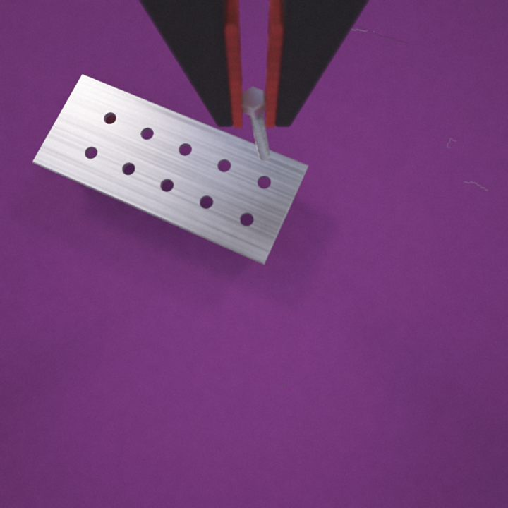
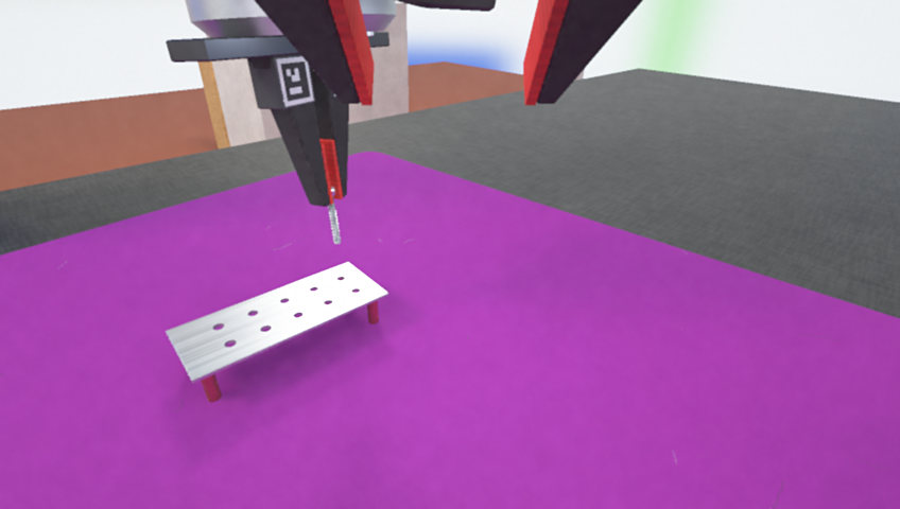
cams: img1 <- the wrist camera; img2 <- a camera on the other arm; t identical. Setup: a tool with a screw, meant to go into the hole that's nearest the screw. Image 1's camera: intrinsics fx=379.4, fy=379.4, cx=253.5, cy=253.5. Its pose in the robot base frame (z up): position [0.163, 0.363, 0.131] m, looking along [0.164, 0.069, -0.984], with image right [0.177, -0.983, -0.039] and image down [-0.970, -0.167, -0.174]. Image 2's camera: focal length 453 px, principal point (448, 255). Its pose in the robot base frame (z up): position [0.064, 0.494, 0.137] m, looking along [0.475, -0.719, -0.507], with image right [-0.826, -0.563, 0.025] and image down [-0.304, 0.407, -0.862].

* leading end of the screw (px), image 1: (264, 156)
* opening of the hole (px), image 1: (264, 182)
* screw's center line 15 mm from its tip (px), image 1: (258, 128)
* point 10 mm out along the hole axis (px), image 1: (263, 169)
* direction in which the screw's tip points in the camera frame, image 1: [0.11, 0.17, 0.98]
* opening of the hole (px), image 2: (340, 278)
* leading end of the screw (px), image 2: (337, 242)
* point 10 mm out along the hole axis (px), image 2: (338, 260)
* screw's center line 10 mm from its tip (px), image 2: (334, 223)
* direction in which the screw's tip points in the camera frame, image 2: [0.00, 0.83, 0.56]
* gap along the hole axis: 19.3 mm
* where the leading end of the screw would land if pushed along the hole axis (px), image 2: (341, 278)
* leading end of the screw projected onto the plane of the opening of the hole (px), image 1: (265, 182)
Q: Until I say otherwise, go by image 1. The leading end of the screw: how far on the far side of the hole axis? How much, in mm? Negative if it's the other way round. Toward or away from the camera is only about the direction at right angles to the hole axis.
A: -0.1
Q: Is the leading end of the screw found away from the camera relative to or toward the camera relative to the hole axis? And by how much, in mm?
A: 0.1 mm toward
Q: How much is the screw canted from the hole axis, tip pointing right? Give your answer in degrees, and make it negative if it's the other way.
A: 4
